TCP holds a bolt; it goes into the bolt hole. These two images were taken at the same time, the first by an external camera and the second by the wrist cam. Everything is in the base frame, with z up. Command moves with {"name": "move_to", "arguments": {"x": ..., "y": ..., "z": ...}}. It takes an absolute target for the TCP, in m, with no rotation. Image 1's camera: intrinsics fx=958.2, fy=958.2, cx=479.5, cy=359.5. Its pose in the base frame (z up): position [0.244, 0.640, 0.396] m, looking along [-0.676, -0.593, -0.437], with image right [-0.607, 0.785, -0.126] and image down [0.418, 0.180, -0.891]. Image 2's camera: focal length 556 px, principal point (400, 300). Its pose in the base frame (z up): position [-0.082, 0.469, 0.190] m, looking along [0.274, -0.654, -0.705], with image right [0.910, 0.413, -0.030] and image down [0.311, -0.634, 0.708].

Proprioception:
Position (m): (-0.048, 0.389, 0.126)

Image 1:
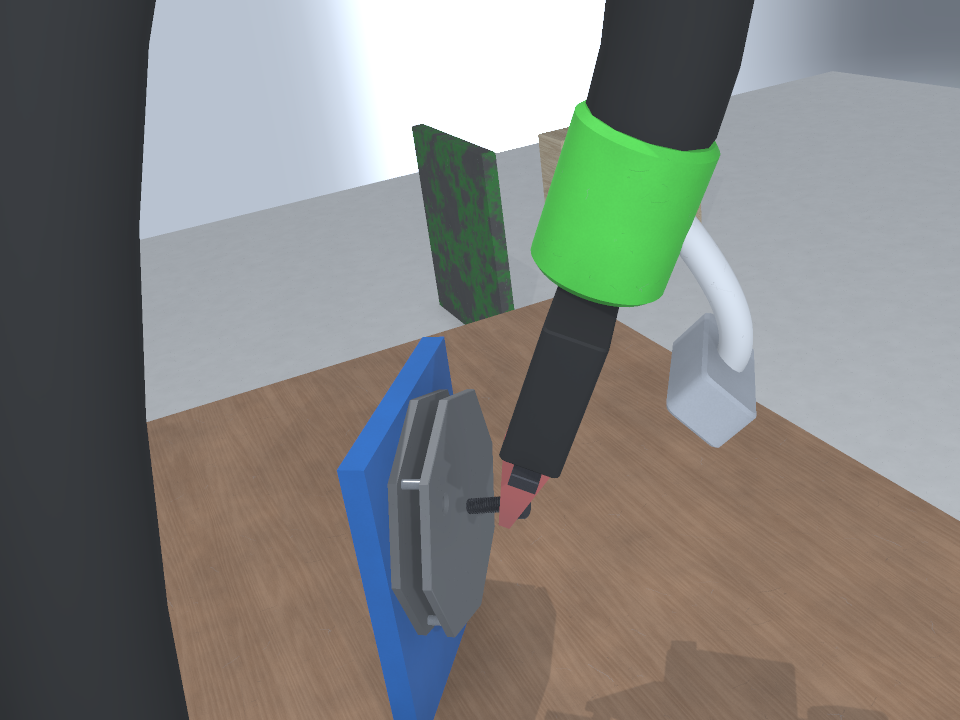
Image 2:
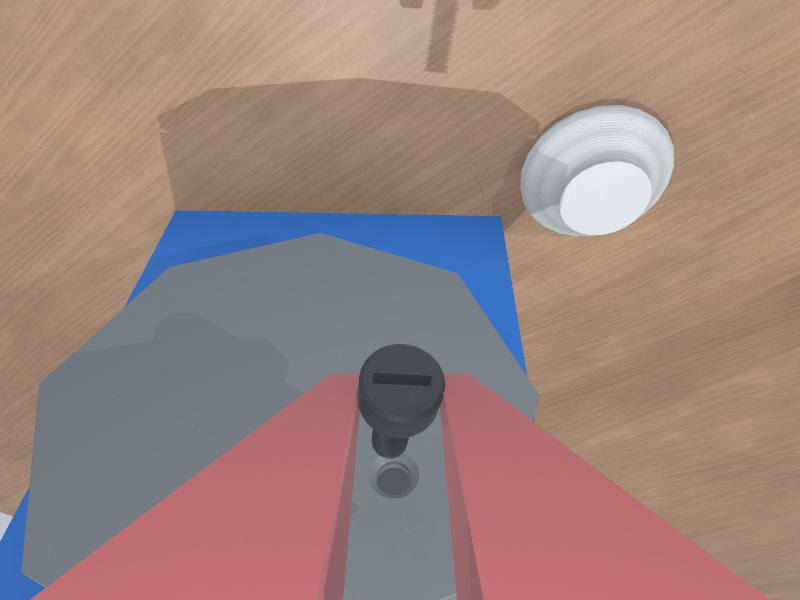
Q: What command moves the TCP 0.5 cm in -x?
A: {"name": "move_to", "arguments": {"x": -0.053, "y": 0.389, "z": 0.126}}
